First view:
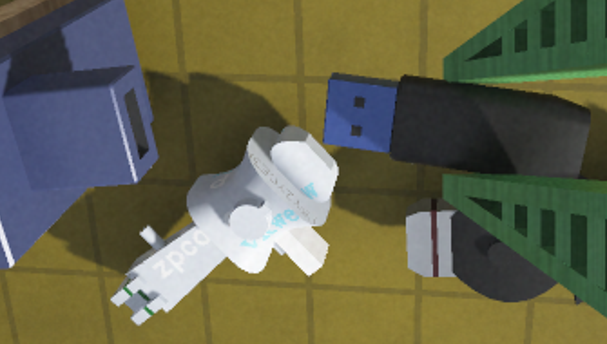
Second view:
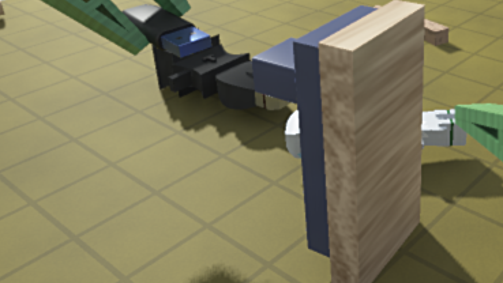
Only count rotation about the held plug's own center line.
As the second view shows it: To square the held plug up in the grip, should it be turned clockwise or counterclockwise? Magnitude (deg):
21° counterclockwise
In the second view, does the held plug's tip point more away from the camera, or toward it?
toward
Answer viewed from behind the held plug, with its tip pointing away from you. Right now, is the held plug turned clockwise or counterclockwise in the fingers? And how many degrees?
21° counterclockwise
